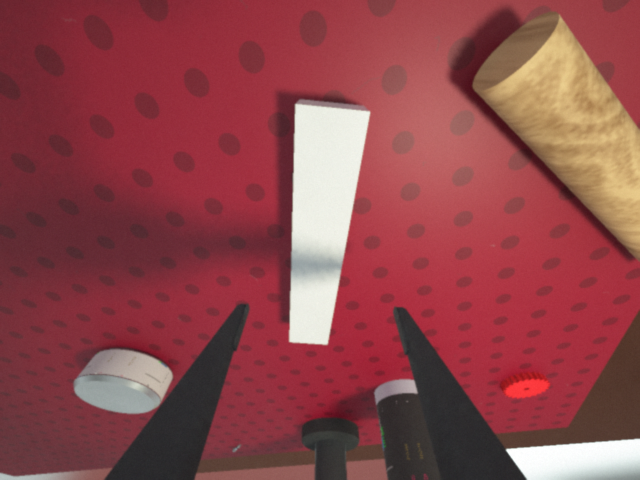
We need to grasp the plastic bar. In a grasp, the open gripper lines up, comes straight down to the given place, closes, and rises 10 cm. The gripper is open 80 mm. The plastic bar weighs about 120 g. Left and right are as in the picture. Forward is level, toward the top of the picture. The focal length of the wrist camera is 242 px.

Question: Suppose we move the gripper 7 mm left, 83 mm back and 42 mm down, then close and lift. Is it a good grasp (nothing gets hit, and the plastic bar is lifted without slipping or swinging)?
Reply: Yes

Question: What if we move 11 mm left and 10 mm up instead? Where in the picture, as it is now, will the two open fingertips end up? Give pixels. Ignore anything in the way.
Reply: [223, 321] and [377, 325]

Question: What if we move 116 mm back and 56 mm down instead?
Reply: [282, 338] and [360, 339]

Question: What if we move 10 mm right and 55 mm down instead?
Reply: [281, 247] and [389, 249]
